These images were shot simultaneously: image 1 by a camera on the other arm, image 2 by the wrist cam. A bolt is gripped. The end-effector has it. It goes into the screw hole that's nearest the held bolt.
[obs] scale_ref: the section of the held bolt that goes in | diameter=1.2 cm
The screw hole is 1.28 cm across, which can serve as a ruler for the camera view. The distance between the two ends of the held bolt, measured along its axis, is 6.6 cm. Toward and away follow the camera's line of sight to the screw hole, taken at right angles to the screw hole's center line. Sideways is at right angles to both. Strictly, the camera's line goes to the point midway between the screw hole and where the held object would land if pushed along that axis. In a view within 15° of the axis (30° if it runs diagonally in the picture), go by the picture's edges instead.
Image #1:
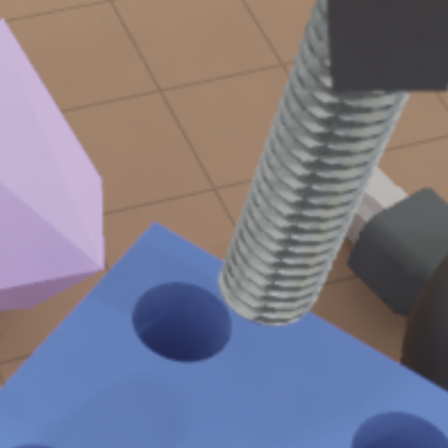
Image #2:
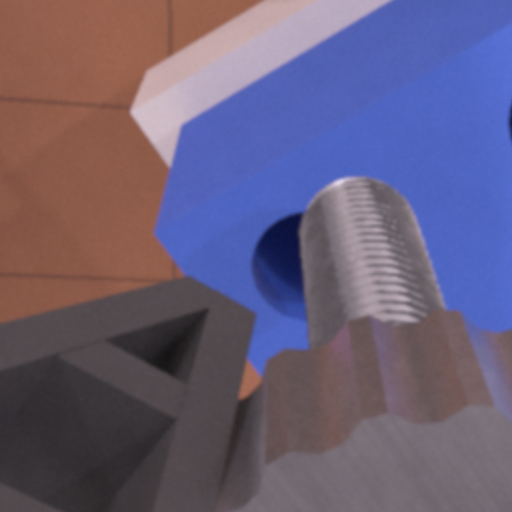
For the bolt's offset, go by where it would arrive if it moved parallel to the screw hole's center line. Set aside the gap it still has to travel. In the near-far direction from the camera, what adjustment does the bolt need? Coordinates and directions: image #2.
Move it farther from the camera.

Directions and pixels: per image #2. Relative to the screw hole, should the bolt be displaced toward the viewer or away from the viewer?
Away from the viewer
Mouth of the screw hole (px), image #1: (182, 321)
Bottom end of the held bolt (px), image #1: (265, 290)
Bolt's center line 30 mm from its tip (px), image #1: (342, 98)
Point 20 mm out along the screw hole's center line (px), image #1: (218, 211)
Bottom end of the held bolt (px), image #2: (359, 231)
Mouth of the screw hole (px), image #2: (311, 267)
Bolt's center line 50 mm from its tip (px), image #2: (411, 489)
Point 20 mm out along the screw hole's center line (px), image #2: (318, 343)
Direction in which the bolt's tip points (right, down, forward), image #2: [-0.18, -0.46, 0.87]
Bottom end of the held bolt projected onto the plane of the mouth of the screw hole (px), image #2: (353, 204)
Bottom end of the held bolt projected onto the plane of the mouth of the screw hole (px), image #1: (248, 334)
